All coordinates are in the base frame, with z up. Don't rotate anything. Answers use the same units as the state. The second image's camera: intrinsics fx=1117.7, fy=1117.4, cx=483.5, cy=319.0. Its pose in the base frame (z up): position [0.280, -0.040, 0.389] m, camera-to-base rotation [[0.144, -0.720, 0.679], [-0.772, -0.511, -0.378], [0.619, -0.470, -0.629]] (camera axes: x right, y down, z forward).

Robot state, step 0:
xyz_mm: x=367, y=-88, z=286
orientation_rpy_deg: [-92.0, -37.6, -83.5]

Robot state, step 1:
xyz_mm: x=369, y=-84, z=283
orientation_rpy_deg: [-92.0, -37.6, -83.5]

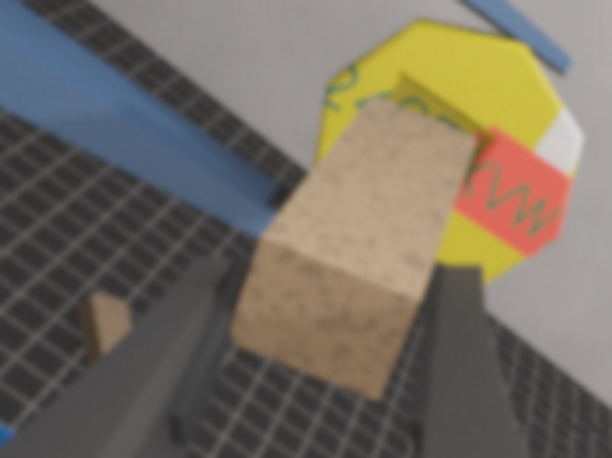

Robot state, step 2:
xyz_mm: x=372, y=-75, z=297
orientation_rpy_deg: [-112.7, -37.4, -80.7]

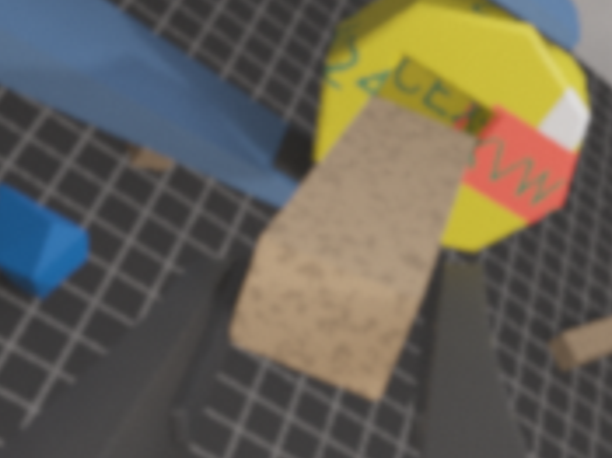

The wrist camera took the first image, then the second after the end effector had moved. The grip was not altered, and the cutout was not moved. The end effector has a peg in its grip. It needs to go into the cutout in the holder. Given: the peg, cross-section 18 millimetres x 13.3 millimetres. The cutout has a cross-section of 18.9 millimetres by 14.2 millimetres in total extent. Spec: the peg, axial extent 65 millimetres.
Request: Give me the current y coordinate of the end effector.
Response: -75 mm
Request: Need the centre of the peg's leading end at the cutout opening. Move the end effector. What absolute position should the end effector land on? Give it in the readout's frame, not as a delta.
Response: x=385, y=-77, z=295
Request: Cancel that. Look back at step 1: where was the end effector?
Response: x=369, y=-84, z=283
